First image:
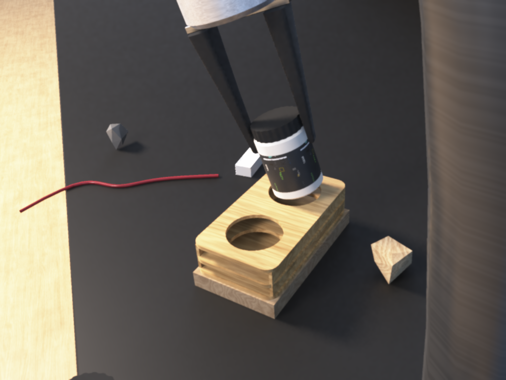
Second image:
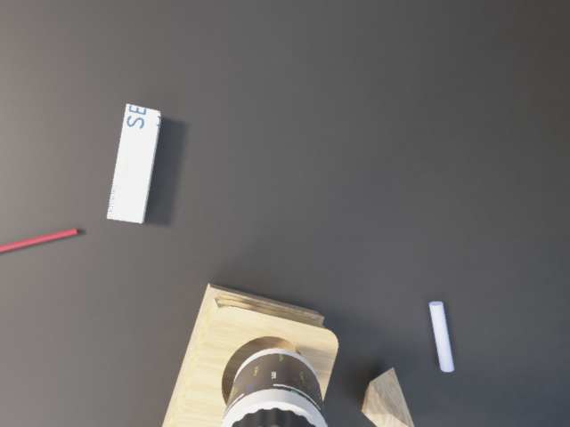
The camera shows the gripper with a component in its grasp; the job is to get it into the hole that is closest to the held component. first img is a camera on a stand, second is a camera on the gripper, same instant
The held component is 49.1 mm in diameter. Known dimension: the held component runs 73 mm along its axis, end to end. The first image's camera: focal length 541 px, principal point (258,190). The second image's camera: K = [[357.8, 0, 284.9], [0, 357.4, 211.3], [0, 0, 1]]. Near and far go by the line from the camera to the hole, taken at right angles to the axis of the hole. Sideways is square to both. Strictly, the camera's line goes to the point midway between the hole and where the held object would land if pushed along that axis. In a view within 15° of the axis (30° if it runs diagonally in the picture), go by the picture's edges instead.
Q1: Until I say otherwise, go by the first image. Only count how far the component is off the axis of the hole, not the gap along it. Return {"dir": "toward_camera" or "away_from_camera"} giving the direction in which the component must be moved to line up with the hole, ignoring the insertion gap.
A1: {"dir": "away_from_camera"}
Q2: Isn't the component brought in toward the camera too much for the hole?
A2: Yes
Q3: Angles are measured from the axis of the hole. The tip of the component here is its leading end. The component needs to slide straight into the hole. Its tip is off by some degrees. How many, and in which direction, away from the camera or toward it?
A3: 3 degrees, toward the camera.
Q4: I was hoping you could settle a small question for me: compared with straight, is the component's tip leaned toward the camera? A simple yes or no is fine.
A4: Yes
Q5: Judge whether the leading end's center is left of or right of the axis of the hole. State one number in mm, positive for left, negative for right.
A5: -4.1
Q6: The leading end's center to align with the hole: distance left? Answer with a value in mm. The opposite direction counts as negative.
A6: 4.1
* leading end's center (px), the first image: (298,185)
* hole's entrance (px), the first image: (294,190)
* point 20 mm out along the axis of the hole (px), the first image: (294,173)
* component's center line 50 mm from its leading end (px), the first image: (282,140)
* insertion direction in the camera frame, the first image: [0.06, 0.83, 0.55]
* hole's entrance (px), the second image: (265,379)
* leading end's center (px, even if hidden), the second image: (276,390)
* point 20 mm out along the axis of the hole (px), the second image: (273,396)
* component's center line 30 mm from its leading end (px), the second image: (275,420)
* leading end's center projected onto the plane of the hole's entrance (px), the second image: (273,383)
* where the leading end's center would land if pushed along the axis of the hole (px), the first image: (298,192)
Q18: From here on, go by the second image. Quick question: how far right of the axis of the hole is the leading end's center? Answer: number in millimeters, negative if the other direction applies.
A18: 2.9
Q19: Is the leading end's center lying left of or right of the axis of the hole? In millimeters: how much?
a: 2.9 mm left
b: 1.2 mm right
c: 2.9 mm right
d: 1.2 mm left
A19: c
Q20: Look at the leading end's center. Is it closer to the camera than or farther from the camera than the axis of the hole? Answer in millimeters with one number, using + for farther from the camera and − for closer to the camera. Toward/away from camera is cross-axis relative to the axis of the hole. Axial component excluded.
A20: 4.6
